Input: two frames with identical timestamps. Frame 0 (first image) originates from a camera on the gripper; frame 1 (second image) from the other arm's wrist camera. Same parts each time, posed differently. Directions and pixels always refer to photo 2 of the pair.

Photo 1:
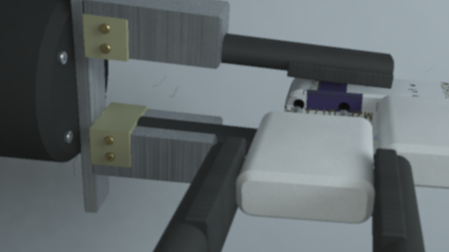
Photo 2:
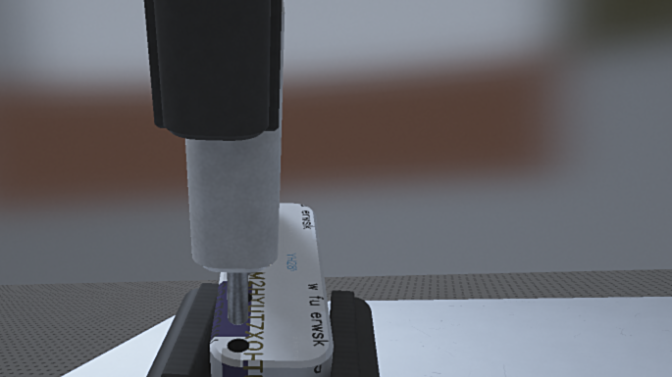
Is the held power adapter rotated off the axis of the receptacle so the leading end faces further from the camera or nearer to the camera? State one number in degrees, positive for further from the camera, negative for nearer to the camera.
0
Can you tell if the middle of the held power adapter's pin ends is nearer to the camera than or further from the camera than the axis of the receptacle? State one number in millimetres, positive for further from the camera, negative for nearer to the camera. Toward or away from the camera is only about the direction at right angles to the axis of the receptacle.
0.0
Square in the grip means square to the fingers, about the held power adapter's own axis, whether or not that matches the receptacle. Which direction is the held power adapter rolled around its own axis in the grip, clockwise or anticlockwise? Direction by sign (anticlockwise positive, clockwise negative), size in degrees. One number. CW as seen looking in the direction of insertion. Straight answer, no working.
0
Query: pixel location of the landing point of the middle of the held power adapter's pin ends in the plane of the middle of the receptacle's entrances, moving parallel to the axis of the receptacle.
[240, 320]
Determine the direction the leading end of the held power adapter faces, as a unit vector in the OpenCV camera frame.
[-0.04, 0.86, 0.51]

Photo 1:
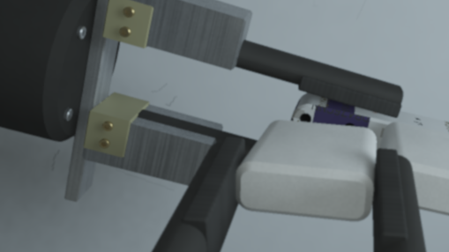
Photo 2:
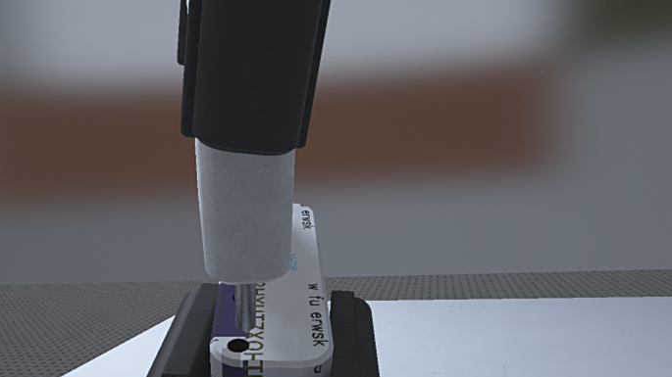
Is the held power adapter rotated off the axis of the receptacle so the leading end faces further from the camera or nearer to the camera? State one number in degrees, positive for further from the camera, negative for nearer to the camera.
2
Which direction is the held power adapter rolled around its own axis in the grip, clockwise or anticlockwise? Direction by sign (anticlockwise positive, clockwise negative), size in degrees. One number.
0
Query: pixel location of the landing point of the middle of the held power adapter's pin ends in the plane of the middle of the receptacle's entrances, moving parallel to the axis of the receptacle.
[241, 320]
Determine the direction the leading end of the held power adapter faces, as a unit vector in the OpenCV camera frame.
[-0.04, 0.84, 0.55]

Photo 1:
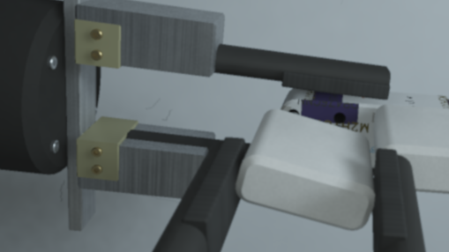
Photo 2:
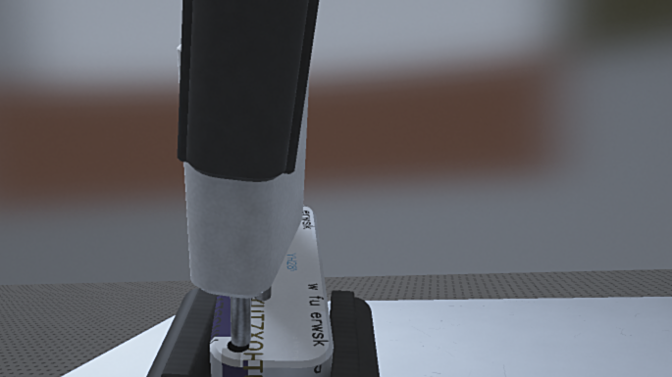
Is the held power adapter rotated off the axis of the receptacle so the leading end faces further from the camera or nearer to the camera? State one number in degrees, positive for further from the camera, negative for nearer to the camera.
-1
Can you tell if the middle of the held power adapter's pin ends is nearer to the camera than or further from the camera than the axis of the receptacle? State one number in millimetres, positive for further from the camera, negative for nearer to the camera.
0.0
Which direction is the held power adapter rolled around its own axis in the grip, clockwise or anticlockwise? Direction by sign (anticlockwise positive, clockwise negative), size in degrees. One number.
-13
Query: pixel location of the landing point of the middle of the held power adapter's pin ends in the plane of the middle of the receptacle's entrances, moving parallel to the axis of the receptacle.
[252, 319]
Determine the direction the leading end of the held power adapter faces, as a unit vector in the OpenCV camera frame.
[-0.04, 0.87, 0.49]

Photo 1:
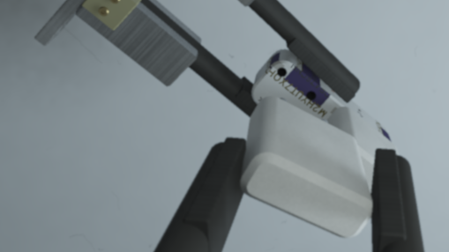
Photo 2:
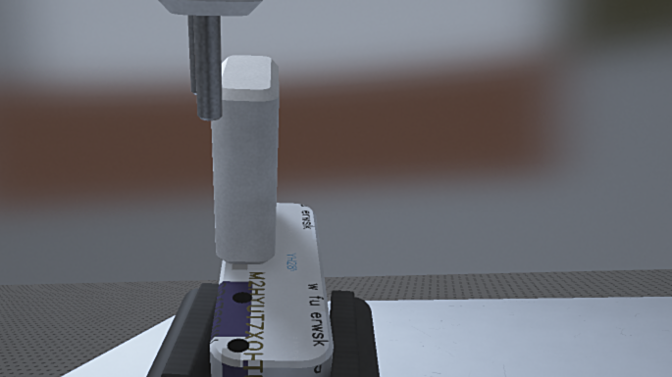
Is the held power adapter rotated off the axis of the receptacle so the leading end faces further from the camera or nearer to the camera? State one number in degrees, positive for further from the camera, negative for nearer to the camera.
-2
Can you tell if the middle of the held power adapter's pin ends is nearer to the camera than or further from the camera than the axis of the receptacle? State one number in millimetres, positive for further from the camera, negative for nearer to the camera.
-0.5
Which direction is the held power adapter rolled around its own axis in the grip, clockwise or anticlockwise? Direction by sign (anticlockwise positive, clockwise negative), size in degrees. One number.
-28
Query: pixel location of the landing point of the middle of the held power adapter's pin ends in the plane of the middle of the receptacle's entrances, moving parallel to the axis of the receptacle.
[214, 322]
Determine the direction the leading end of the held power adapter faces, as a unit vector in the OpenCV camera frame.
[-0.04, 0.88, 0.48]

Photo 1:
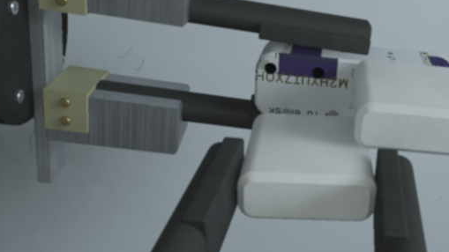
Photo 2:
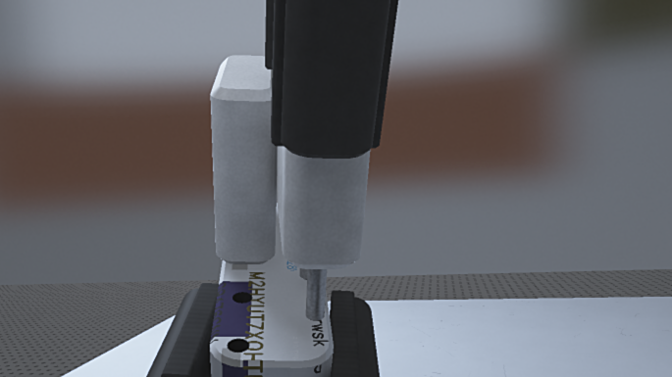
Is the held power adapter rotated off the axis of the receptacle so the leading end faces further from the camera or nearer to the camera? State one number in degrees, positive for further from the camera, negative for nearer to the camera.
-3
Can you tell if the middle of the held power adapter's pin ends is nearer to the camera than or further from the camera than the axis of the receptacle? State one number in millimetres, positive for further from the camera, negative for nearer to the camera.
7.9
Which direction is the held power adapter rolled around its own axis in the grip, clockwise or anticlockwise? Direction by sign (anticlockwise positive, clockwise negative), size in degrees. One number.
0
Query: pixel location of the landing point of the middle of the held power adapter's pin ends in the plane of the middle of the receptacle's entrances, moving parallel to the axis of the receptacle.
[310, 303]
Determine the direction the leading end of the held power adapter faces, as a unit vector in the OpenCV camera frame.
[-0.03, 0.88, 0.48]

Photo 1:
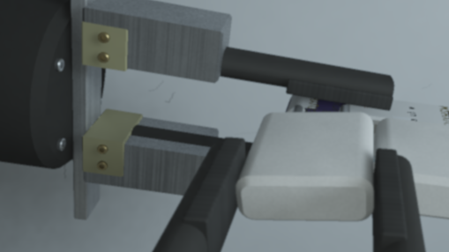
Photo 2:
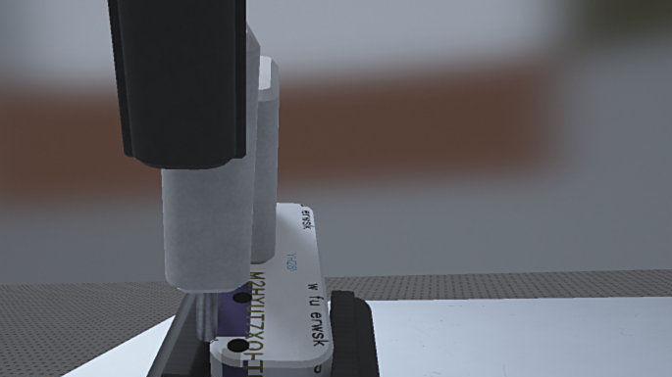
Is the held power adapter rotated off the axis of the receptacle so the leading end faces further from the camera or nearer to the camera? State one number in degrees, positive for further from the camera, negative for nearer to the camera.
0
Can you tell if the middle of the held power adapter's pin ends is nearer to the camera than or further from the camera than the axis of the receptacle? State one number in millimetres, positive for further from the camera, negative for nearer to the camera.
1.1
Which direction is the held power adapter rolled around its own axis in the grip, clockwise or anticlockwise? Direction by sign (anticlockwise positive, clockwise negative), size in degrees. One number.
5
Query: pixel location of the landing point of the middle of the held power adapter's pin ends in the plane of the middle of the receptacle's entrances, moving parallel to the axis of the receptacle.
[205, 318]
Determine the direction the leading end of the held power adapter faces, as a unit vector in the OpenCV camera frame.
[-0.08, 0.86, 0.51]
